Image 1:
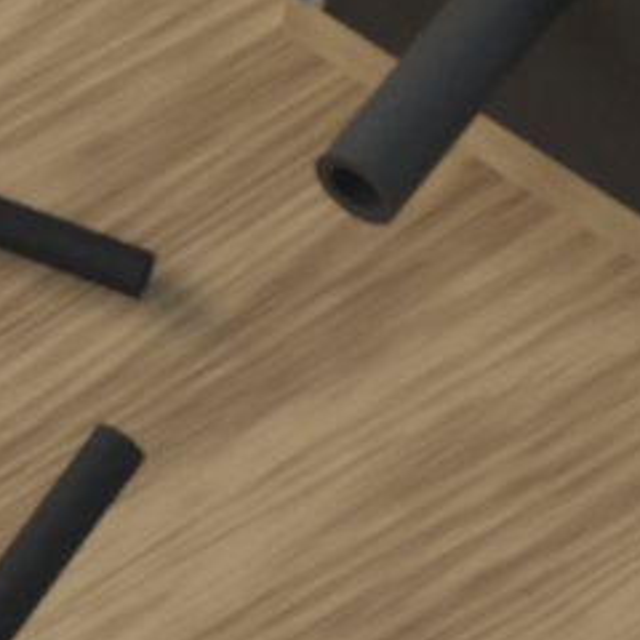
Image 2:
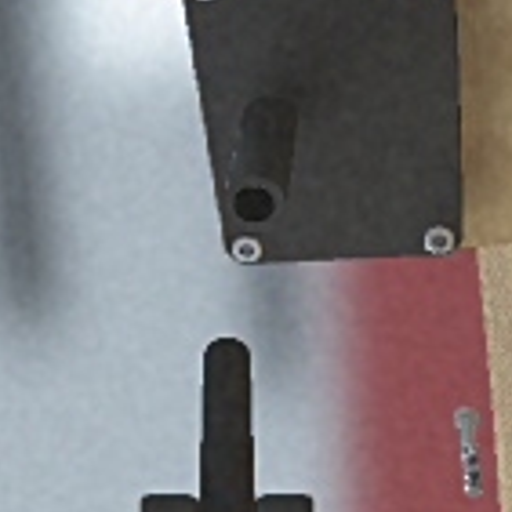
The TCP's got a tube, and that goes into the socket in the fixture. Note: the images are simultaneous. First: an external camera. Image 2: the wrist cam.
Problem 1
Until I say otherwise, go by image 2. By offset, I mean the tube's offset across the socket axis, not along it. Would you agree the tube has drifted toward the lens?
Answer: No
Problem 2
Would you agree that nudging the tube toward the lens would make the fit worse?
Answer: No
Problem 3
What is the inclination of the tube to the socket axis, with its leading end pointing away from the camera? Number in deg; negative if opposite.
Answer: 3
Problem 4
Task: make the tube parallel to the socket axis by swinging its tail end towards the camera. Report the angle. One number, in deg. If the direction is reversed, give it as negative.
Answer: -3
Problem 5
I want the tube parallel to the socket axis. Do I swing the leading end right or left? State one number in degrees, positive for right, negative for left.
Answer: 6
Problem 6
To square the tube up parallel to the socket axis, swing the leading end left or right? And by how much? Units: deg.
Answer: right, 6°
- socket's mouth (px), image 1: [354, 190]
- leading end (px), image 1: [121, 441]
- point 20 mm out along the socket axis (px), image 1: [258, 307]
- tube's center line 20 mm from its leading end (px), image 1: [23, 576]
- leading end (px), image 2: [227, 356]
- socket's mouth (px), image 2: [253, 205]
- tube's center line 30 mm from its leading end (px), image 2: [227, 489]
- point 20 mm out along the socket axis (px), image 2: [243, 259]
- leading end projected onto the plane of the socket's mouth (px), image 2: [252, 217]
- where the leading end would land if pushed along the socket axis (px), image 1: [338, 177]
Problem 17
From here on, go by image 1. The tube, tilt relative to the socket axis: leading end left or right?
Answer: left
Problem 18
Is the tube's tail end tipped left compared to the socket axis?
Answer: no
